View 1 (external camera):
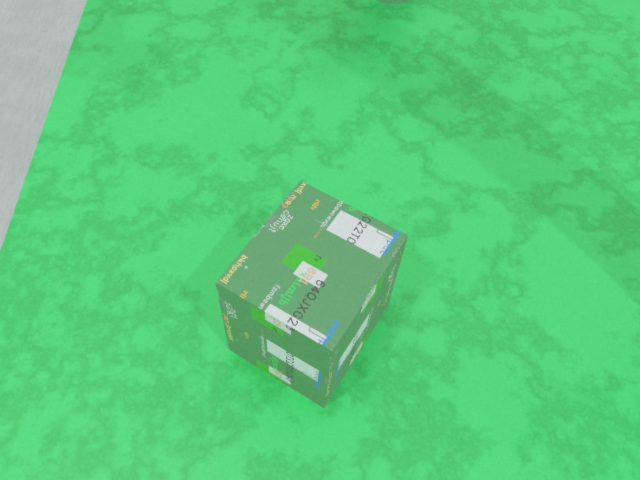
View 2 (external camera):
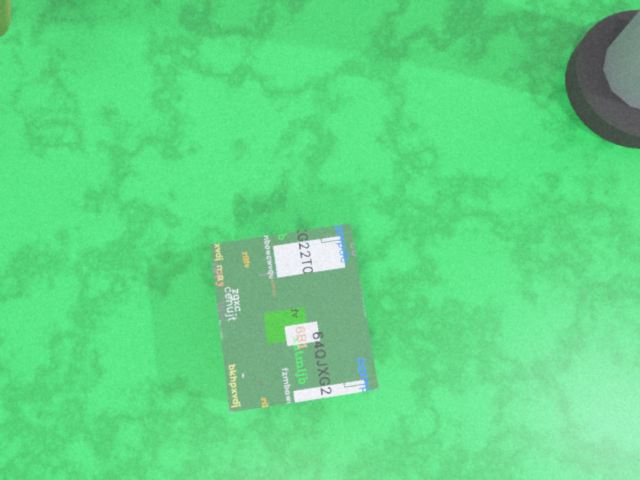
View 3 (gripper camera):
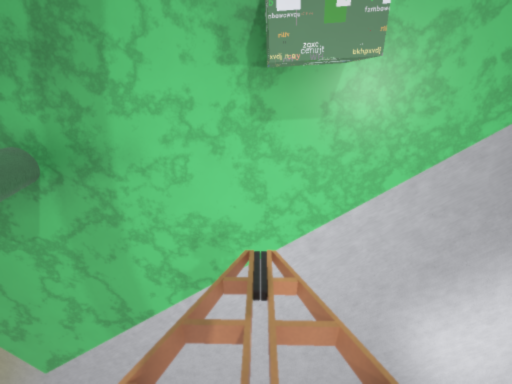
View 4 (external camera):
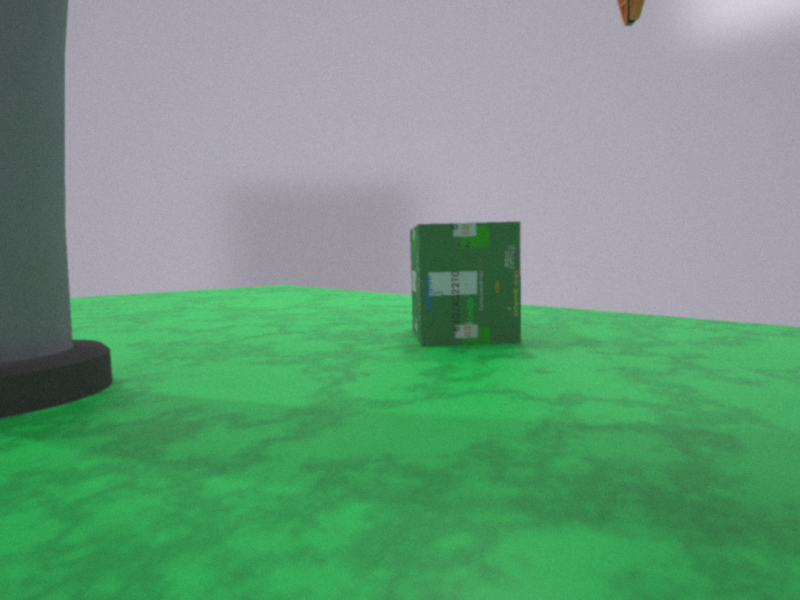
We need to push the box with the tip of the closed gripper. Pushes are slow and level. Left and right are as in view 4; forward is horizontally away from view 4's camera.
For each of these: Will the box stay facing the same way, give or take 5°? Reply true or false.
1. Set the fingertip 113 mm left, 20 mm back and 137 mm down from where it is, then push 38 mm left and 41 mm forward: false
